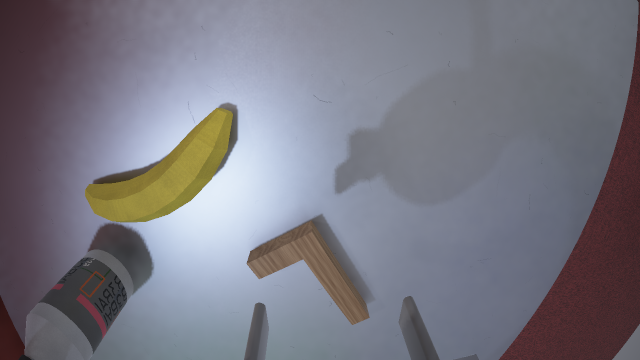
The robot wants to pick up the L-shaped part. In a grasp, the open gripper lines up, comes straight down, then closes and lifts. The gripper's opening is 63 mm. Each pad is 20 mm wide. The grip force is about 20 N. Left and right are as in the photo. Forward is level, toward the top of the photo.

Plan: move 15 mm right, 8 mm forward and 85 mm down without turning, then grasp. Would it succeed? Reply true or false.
false
